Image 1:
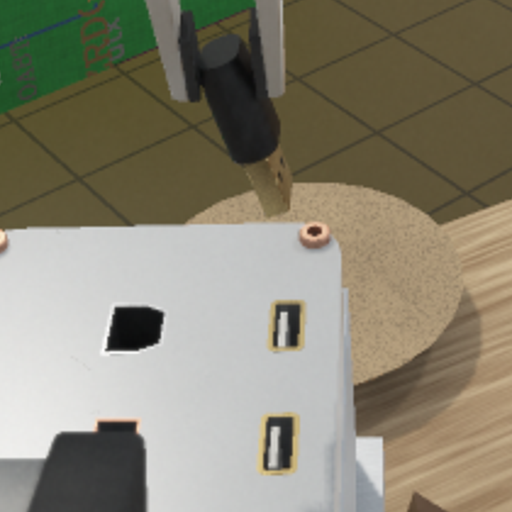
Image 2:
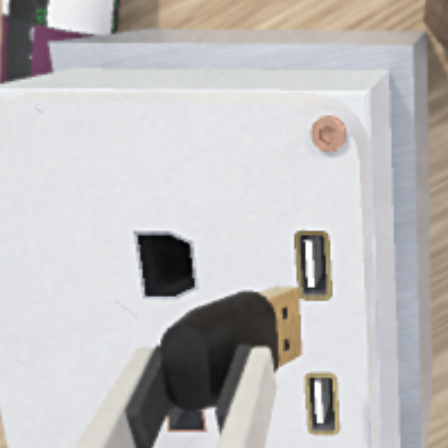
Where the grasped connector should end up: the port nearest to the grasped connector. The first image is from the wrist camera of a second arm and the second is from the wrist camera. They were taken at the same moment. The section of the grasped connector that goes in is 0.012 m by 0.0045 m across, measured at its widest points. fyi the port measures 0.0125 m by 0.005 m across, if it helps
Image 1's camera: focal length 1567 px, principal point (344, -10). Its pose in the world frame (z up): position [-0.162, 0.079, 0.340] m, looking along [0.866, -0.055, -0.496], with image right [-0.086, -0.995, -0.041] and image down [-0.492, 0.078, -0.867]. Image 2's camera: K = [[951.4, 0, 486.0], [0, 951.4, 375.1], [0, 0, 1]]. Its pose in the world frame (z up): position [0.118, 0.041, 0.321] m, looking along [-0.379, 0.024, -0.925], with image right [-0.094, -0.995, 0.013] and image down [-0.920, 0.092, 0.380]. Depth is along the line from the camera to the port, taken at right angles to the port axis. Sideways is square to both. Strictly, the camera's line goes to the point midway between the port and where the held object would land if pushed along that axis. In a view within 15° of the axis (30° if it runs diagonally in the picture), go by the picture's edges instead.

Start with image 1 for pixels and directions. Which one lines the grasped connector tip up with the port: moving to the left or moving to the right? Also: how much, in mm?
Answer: 1 mm left
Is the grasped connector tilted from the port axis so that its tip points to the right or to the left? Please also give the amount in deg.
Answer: 16 degrees right
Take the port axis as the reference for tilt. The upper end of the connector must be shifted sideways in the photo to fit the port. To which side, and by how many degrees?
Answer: Right, 16°
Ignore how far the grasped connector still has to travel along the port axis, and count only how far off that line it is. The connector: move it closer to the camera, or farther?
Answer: Farther
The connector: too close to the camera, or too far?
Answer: Too close
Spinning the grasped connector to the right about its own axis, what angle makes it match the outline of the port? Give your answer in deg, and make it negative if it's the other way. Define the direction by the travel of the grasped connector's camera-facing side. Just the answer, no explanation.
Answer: -1
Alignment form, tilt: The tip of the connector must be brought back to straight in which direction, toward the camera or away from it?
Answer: The tip must be brought back 8° away from the camera.
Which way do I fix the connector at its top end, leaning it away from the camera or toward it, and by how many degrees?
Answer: Toward the camera, 8°
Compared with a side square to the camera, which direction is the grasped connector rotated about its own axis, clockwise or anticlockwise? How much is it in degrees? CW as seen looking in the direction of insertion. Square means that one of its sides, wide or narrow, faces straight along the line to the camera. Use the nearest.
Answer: 15 degrees clockwise
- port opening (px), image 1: (287, 325)
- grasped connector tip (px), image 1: (280, 198)
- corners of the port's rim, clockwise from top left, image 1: (275, 303), (301, 303), (298, 347), (272, 347)
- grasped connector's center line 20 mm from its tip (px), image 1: (241, 106)
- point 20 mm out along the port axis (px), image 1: (280, 243)
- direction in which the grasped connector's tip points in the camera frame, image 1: [0.32, 0.87, 0.37]
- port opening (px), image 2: (313, 265)
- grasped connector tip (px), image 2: (289, 320)
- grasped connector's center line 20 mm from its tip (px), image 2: (227, 348)
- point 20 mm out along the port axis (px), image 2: (296, 296)
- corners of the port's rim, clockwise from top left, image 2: (299, 235), (324, 235), (327, 295), (303, 295)
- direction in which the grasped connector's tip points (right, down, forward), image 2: [0.27, -0.27, 0.92]
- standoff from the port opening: 31 mm
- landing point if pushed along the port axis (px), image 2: (316, 270)
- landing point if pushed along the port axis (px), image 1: (290, 328)
